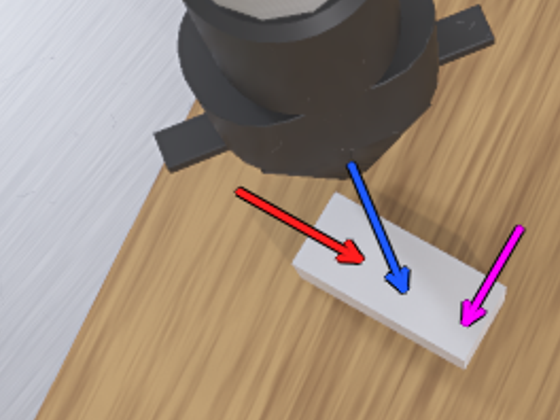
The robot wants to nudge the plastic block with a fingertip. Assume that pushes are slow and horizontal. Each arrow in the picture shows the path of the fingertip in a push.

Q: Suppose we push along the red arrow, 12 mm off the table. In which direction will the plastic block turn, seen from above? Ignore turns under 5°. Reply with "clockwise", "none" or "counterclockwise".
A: none
